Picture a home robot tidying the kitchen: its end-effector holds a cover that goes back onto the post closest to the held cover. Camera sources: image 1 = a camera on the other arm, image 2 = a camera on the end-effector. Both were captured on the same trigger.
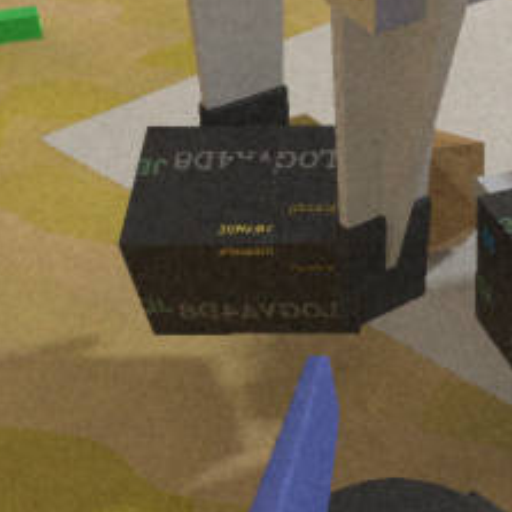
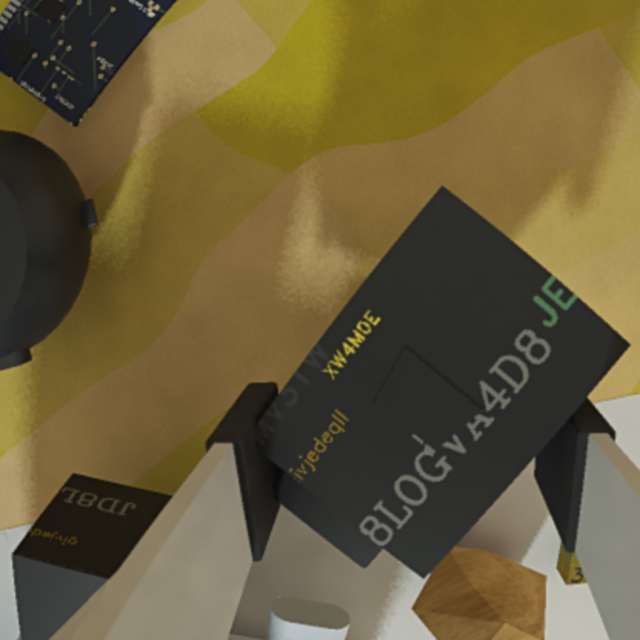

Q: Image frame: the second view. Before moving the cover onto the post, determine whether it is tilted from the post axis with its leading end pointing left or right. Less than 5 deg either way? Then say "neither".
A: left

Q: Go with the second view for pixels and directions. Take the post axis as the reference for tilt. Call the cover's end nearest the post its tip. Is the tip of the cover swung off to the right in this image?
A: No.

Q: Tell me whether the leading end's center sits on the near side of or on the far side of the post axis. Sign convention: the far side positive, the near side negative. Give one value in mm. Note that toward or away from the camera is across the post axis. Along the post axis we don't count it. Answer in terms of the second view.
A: 0.5

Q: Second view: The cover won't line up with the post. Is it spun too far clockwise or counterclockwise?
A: It's spun 16° too far clockwise.

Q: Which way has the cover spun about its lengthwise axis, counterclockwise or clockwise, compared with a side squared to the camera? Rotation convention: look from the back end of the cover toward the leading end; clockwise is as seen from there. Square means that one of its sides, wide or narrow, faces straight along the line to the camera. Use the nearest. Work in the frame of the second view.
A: counterclockwise

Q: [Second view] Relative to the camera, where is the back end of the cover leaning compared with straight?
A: Away from the camera

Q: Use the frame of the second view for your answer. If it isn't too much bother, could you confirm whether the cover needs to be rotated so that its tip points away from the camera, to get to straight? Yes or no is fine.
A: Yes

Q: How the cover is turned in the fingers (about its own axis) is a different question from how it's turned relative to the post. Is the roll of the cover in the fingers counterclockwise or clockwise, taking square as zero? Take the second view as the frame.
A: clockwise
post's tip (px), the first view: (485, 203)
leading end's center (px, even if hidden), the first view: (399, 229)
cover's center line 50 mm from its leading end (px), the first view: (212, 231)
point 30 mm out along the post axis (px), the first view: (381, 226)
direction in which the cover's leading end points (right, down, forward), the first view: [1.00, -0.01, -0.02]
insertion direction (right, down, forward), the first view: [0.93, -0.24, 0.29]
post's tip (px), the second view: (310, 613)
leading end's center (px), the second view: (323, 518)
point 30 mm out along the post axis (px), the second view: (338, 505)
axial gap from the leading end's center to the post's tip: 25.8 mm
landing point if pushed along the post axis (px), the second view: (301, 609)
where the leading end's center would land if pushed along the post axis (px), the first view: (488, 210)
